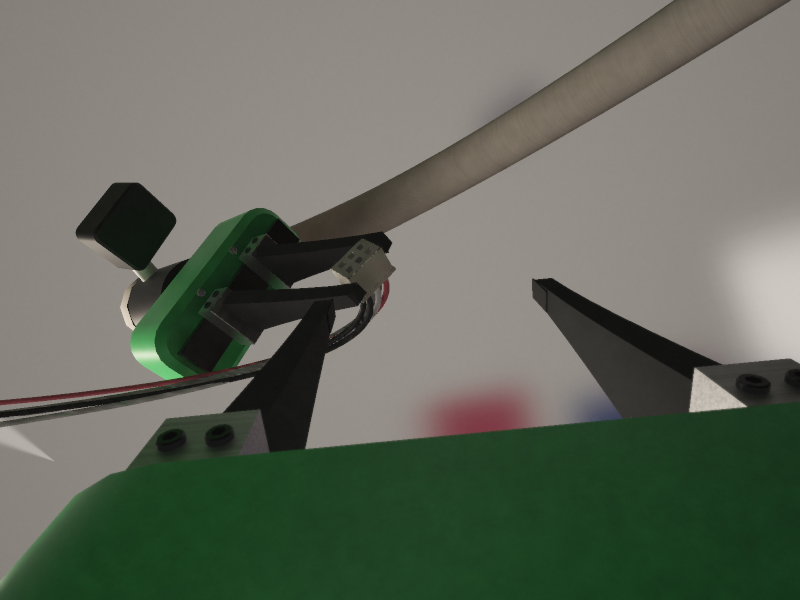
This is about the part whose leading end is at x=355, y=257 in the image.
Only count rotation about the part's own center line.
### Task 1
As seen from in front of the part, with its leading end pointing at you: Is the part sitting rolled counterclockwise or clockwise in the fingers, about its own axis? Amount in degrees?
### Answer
clockwise, 21 deg
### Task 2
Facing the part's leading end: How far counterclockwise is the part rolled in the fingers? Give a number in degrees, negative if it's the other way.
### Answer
-21
